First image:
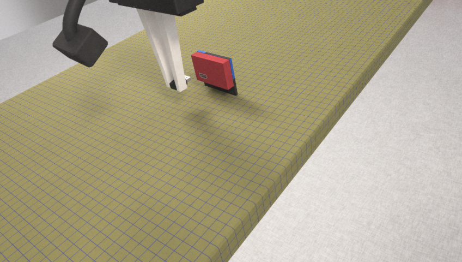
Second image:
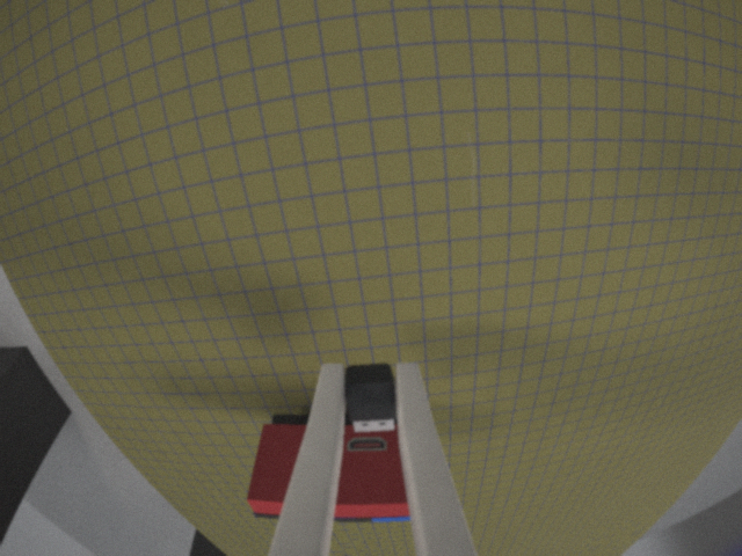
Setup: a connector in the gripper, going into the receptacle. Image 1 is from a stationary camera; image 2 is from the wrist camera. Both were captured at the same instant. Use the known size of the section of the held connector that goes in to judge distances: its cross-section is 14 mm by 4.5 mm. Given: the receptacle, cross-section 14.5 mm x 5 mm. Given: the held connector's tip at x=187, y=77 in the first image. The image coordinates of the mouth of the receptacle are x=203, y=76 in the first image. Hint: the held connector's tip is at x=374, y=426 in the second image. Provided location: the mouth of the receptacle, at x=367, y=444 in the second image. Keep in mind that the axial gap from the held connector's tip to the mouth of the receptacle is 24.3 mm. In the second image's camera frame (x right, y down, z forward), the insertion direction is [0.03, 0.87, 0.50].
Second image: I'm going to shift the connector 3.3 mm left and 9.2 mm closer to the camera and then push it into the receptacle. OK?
No. That move goes the wrong way. Tilt the connector's back end 3° right, pivoting on its tip. Shift the connector 3.3 mm left and 9.2 mm farther from the camera. Then guide it straight in.
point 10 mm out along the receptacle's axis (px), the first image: x=198, y=79
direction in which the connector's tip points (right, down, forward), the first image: [0.63, -0.54, 0.55]
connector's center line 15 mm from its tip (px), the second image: x=371, y=399
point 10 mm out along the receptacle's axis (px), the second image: x=366, y=430
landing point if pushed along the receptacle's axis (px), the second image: x=375, y=461
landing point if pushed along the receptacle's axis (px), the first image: x=200, y=69

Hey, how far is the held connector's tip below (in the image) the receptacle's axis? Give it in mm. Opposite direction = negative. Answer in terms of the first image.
-9.7
